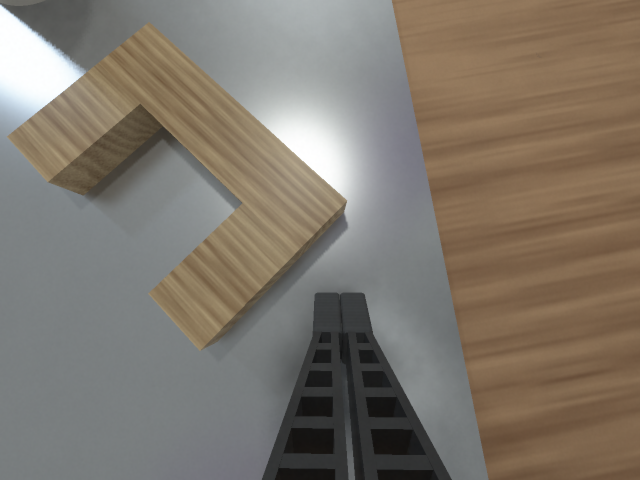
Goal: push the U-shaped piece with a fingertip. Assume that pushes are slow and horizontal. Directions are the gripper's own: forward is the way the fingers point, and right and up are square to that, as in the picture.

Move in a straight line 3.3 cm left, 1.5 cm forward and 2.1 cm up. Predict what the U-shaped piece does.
It slides along with almost no turn.

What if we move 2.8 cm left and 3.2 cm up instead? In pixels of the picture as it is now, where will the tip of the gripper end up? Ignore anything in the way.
[259, 232]

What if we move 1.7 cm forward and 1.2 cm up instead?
[337, 258]
